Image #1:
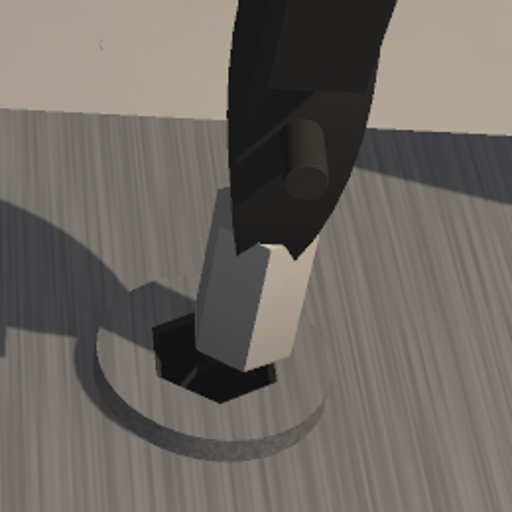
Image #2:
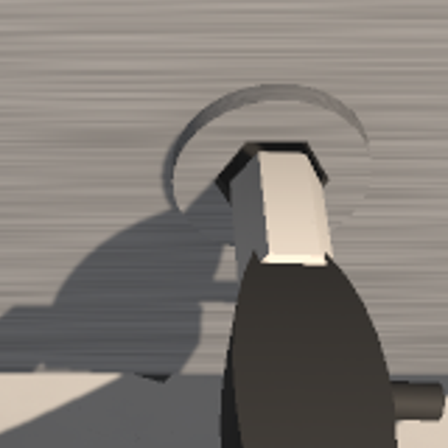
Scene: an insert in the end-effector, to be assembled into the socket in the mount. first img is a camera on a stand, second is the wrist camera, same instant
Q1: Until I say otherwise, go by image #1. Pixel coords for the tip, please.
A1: (241, 336)
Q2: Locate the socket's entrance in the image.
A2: (213, 354)
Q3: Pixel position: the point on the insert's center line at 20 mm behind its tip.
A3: (269, 205)
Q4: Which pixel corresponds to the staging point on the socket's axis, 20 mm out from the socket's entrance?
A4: (240, 225)
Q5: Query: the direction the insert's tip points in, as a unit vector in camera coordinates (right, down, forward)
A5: [-0.07, 0.74, 0.66]
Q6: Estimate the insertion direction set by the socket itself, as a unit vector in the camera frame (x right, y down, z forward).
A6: [-0.07, 0.74, 0.66]
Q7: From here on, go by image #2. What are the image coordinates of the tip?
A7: (275, 181)
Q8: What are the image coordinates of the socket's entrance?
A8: (271, 180)
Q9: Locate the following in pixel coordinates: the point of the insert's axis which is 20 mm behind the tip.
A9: (288, 291)
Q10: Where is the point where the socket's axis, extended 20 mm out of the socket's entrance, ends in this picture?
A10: (283, 286)
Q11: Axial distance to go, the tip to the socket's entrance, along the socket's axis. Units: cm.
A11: 0.32 cm
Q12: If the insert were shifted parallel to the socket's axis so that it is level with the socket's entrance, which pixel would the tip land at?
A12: (274, 165)
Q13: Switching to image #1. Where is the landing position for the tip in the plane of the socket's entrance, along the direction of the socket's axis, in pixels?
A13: (236, 356)
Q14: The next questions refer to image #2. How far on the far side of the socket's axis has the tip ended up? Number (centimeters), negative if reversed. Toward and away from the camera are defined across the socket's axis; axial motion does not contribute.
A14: -0.26
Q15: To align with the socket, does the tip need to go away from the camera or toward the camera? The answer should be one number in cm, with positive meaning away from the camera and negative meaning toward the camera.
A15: 0.26
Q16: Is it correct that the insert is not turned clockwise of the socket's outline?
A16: No
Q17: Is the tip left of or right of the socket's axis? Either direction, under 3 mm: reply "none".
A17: none
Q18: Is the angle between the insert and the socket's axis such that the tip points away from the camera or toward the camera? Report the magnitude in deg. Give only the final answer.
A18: 0°
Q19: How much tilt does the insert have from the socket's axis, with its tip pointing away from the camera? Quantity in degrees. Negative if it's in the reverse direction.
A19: 0
